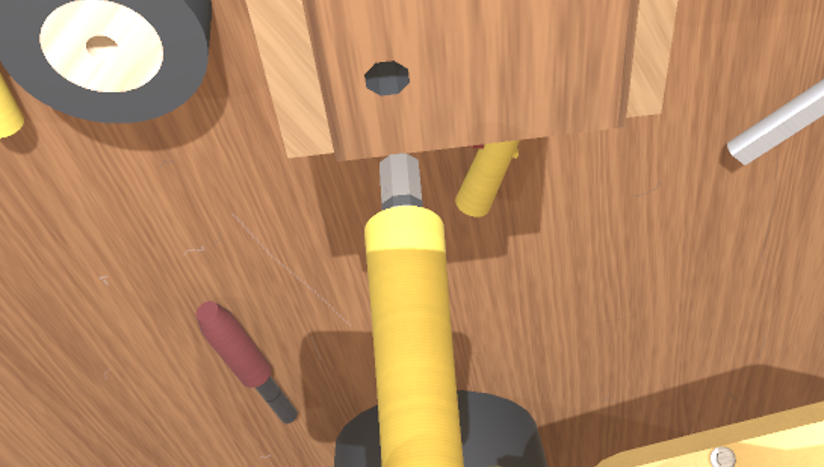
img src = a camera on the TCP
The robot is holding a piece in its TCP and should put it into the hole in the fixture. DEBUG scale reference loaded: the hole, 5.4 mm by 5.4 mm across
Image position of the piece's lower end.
(399, 165)
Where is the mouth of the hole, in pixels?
(387, 78)
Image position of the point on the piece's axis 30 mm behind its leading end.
(416, 391)
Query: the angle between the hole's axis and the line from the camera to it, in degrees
41°
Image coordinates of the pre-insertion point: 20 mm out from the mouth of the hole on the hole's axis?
(398, 199)
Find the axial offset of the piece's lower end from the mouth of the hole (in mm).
9 mm
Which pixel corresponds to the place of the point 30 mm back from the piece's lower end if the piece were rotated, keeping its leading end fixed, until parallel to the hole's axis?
(420, 379)
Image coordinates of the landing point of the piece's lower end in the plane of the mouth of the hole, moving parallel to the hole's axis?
(393, 112)
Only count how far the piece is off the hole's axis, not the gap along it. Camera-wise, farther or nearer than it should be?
Farther
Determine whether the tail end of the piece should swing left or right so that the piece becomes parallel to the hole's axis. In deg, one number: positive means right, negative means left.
1
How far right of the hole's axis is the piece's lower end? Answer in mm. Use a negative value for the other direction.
0
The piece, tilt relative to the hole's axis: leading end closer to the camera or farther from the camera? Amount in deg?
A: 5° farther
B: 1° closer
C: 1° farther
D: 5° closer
D
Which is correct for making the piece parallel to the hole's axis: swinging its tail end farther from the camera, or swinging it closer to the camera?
closer
